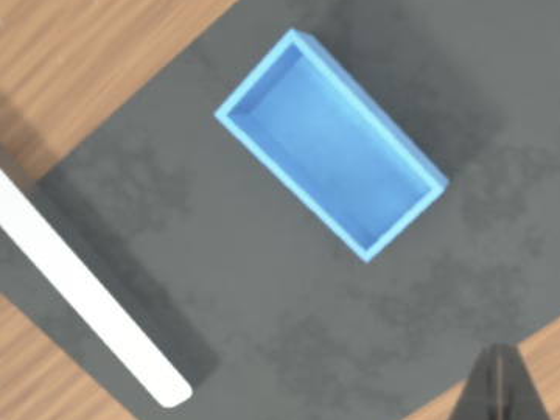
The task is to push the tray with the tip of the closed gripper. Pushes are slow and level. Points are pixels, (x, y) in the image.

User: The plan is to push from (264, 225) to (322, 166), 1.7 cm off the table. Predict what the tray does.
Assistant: It slides along with almost no turn.
